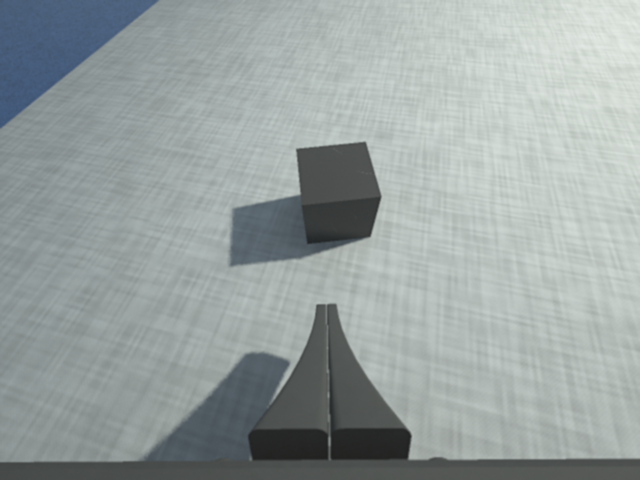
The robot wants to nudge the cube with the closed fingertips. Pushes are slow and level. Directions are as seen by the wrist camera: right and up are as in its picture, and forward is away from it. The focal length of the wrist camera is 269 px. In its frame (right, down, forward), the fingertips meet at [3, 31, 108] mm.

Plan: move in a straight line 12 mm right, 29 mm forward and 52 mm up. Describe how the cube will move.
It slides, and turns counterclockwise by about 10° (seen from above).

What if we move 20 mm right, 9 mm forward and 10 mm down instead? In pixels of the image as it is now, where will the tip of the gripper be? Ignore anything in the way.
[373, 334]

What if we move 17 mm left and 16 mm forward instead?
[288, 307]

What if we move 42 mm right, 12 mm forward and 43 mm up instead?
[419, 214]

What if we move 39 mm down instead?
[326, 415]

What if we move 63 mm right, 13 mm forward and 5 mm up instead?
[466, 299]

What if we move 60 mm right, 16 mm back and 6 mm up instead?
[504, 313]

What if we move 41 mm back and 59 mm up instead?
[331, 126]
